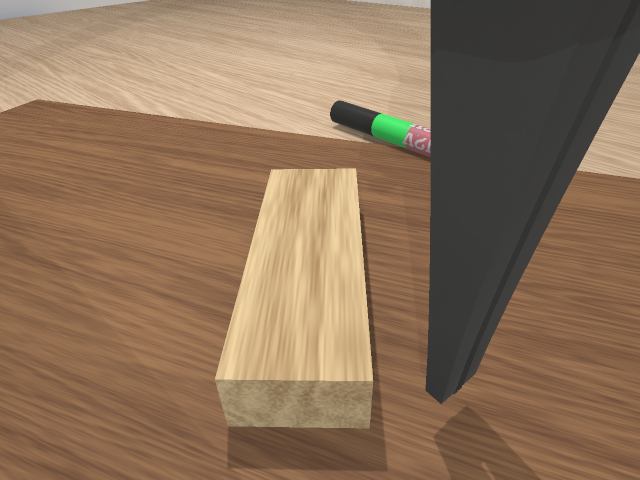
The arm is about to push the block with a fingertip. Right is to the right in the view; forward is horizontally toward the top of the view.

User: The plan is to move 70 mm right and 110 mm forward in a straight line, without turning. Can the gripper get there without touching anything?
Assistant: Yes.
